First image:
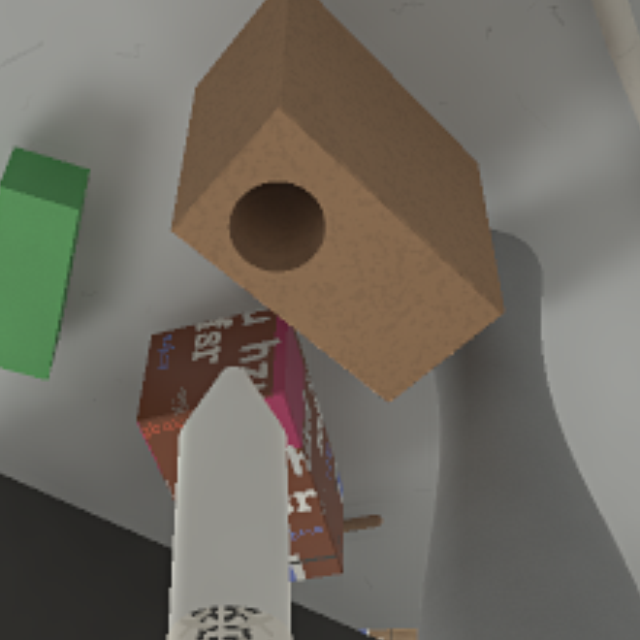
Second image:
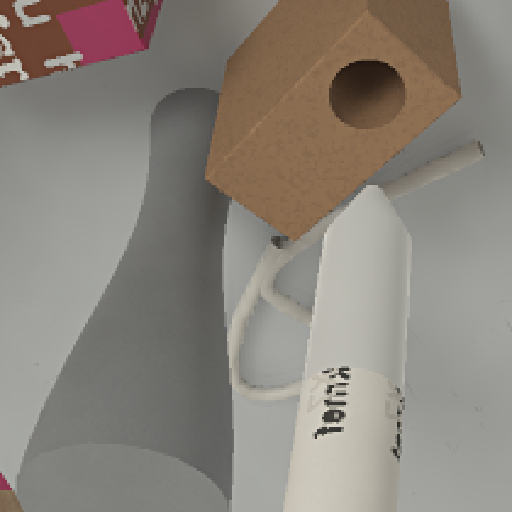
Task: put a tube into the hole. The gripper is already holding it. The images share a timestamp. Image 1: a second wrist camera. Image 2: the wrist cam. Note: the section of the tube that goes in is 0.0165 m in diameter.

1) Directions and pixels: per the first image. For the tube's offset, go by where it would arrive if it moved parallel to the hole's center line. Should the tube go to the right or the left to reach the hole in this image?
The right
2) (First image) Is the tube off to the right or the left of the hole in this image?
The left
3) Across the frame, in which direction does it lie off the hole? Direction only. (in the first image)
left
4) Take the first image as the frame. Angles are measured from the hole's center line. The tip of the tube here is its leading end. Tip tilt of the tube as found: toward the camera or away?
As found, the tip is tilted 4° toward the camera.
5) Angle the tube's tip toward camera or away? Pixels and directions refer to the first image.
away
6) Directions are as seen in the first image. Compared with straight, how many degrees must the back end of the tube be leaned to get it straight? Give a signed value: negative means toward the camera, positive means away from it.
-4°
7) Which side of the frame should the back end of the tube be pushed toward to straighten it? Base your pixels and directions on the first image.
Left
